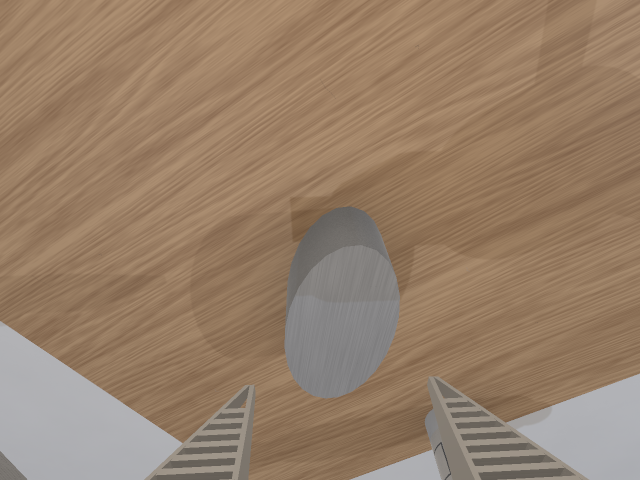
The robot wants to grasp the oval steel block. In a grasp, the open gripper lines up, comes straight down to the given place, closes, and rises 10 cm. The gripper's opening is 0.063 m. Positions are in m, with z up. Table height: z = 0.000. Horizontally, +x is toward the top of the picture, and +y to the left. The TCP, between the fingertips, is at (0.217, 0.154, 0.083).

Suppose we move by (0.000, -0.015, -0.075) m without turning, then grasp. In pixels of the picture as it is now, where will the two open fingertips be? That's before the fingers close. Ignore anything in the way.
(297, 267) and (415, 263)

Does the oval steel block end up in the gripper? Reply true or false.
false

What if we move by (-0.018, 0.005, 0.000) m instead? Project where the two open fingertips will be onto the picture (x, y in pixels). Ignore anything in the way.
(247, 419) and (409, 411)

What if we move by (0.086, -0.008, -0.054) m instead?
(272, 108) and (442, 104)

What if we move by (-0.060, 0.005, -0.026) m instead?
(261, 422) and (386, 416)

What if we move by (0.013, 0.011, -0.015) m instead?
(227, 334) and (394, 327)

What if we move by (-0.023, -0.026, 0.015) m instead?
(327, 463) and (500, 454)

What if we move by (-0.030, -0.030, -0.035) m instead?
(331, 365) and (459, 359)

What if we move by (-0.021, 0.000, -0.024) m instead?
(264, 373) and (405, 366)
